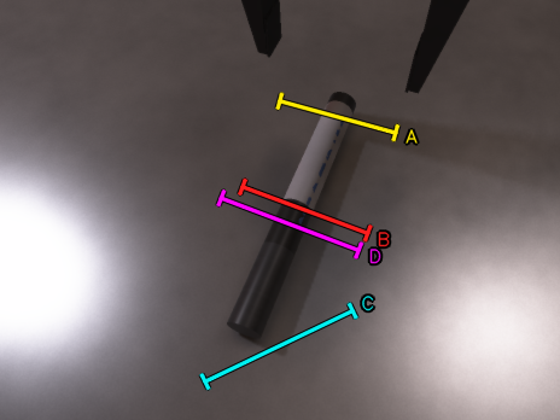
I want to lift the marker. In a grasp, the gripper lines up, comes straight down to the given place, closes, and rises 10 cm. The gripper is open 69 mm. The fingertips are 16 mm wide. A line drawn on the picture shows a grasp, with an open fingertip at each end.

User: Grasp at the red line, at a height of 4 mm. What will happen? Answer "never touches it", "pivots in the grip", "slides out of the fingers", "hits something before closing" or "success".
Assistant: success
